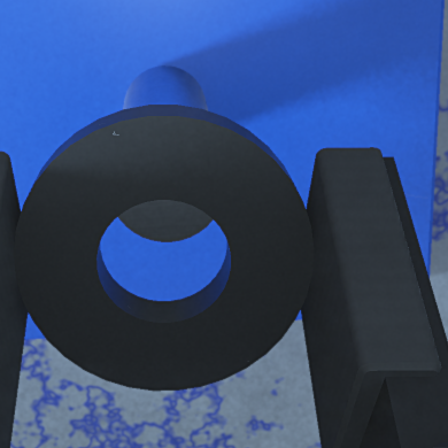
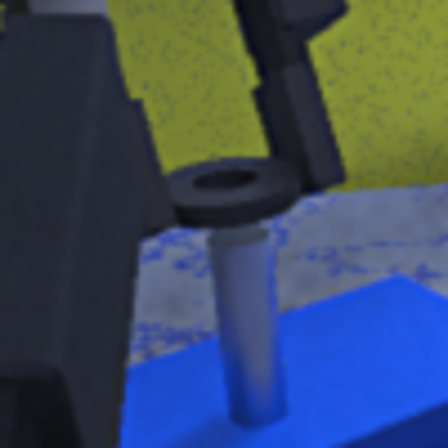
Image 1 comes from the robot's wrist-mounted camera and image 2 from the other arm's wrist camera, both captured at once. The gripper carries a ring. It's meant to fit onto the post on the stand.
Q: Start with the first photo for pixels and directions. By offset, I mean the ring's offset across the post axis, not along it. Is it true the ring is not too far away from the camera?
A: No
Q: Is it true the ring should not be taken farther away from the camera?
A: Yes
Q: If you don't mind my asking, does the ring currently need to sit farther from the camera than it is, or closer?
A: closer
